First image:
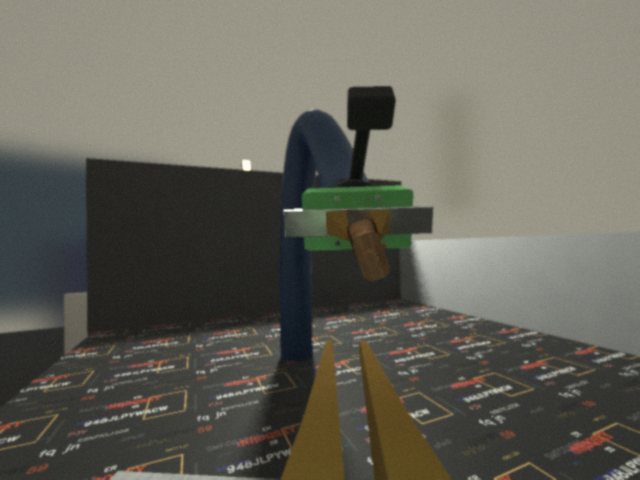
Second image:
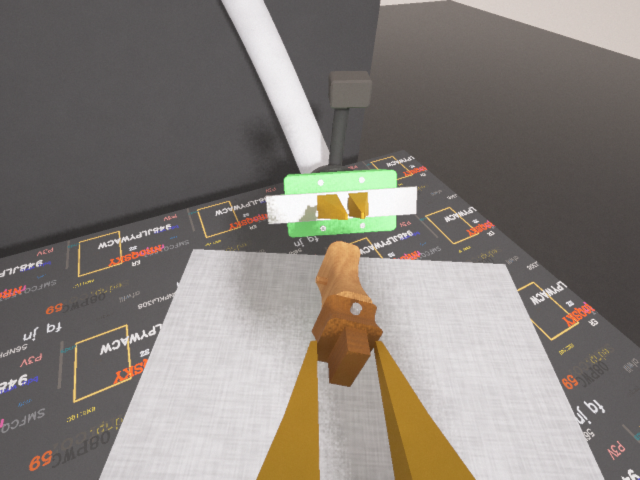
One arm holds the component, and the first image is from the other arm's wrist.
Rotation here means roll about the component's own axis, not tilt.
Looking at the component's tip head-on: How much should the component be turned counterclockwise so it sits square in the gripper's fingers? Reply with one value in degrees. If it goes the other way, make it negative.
-17
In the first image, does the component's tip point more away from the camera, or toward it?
toward
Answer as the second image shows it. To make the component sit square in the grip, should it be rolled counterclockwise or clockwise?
counterclockwise
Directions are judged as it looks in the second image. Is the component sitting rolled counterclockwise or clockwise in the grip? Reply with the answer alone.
clockwise
